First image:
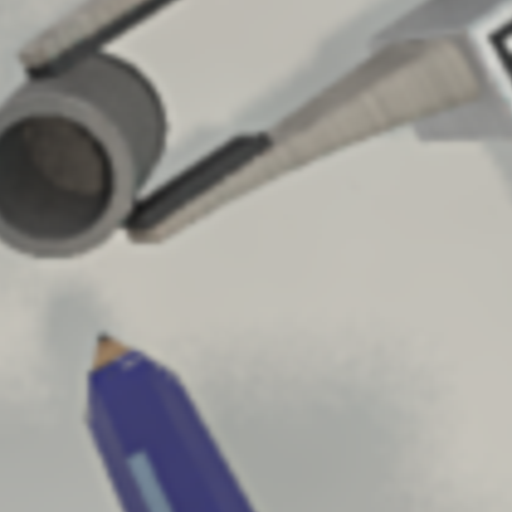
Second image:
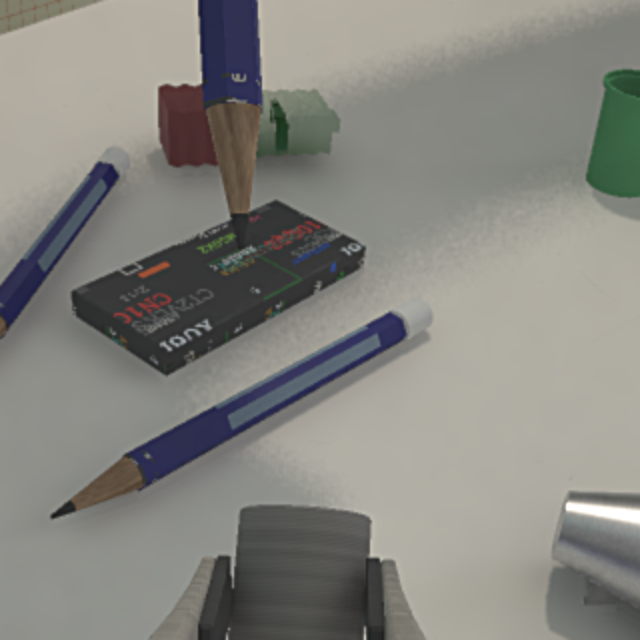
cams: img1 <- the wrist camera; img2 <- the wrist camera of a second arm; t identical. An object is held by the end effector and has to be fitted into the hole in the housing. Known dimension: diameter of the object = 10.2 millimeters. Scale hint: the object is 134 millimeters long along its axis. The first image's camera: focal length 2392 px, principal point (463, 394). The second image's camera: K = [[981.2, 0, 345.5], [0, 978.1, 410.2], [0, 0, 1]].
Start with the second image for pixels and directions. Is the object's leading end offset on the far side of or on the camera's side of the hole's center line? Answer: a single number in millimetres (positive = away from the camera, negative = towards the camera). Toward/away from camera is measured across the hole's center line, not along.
-6

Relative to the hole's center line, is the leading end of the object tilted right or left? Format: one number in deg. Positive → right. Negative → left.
8

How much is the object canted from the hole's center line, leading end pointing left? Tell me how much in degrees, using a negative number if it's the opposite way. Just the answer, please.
-8

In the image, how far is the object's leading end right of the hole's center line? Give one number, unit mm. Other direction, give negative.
-14

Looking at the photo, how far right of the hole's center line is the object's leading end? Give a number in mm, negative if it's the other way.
-14

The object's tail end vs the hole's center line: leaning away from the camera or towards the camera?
towards

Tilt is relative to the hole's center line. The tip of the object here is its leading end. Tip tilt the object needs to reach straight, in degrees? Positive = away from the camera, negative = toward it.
-14°

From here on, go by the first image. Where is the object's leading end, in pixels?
(102, 338)

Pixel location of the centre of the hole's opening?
(49, 178)

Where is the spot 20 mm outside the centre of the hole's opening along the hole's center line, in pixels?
(19, 215)

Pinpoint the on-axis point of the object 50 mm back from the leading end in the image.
(173, 484)

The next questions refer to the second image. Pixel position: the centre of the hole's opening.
(306, 513)

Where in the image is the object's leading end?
(241, 249)

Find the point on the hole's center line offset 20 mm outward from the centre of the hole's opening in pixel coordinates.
(315, 392)

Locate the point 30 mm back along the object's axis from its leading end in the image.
(231, 64)

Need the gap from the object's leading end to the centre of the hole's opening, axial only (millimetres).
41 mm

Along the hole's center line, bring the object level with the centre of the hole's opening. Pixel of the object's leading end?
(216, 502)

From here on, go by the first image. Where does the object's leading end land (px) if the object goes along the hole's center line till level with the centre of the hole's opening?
(152, 246)
